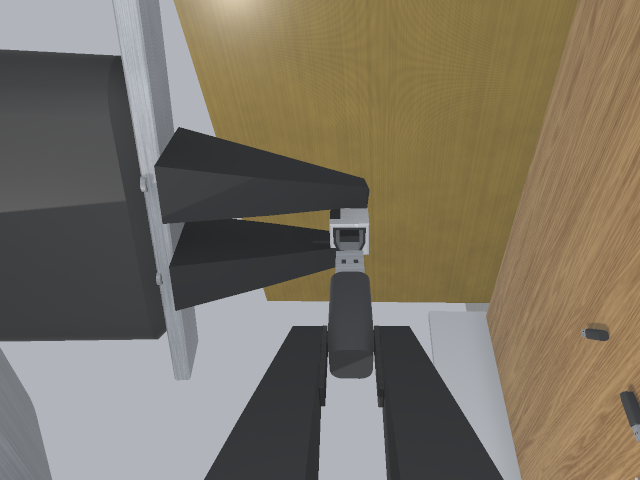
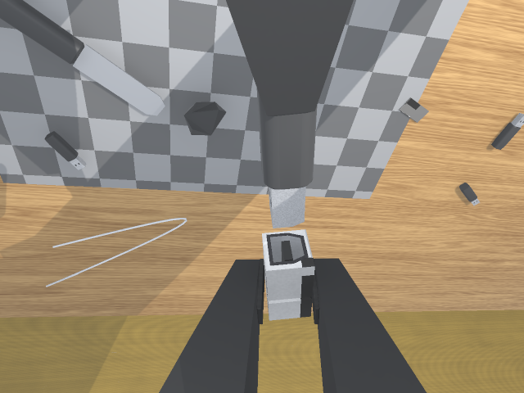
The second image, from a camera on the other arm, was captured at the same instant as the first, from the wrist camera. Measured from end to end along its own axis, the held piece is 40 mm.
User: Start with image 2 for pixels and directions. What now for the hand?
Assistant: It's lined up and straight, so guide it straight in.
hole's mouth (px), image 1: [349, 240]
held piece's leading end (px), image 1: [349, 260]
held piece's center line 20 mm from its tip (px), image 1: [350, 304]
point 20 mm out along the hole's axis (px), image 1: [349, 278]
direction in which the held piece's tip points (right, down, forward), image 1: [0.05, -0.54, 0.84]
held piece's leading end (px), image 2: [286, 215]
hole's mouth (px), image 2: [287, 247]
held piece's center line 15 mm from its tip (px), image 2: [286, 162]
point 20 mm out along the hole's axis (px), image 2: [286, 186]
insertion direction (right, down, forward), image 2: [0.05, 0.76, 0.64]
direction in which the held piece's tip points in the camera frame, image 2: [0.05, 0.76, 0.64]
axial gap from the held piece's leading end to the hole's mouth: 11.2 mm
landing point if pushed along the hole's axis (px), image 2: [286, 247]
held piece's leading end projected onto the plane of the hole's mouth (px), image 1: [349, 240]
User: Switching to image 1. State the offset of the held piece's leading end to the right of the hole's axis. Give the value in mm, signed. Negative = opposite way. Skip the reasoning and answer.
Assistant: 0.0
